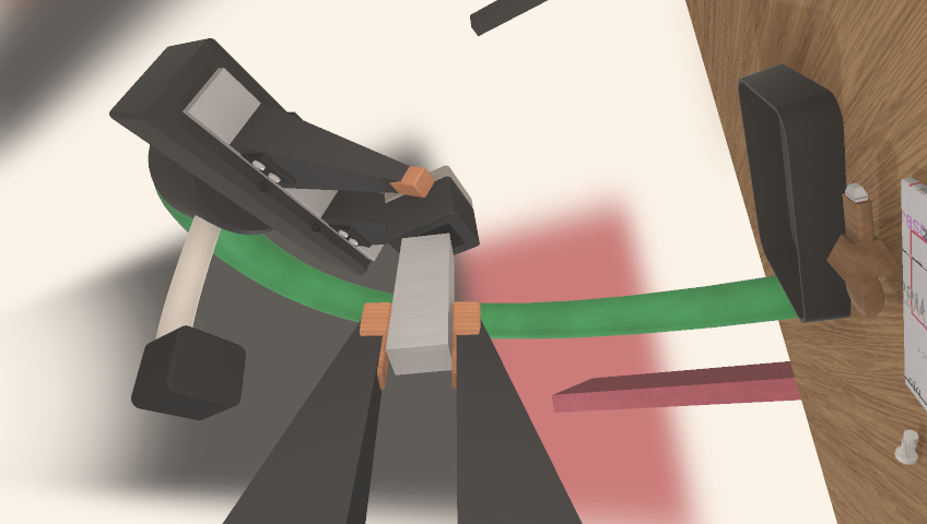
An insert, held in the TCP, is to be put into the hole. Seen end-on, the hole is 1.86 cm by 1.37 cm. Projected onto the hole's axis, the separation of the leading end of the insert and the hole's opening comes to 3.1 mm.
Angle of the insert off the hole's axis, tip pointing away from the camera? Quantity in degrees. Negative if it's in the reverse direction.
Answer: 14
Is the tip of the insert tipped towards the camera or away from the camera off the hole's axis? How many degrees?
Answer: away, 14°
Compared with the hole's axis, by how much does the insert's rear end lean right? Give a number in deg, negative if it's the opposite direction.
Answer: -6
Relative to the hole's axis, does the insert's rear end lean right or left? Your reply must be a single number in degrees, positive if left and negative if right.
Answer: 6
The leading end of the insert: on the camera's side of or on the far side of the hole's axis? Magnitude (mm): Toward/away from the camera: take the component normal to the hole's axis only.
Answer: camera's side, 1 mm
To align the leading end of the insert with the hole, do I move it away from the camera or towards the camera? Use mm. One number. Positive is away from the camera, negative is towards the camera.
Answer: 1
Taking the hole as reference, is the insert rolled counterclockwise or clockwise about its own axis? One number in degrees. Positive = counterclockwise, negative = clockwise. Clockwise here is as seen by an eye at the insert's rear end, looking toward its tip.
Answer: -19
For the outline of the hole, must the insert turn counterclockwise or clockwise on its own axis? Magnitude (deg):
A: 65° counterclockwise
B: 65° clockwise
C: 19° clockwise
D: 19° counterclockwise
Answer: D
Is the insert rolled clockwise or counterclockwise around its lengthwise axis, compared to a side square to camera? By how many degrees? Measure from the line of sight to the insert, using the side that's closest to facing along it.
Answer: counterclockwise, 13°
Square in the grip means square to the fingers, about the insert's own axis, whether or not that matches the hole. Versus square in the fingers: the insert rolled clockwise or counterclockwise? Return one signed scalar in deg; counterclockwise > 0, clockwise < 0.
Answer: 7
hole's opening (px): (434, 243)
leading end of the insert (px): (428, 248)
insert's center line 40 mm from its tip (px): (422, 339)
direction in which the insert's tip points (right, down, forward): [-0.02, -0.65, 0.76]
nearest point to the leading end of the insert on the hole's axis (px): (434, 250)
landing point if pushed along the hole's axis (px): (427, 241)
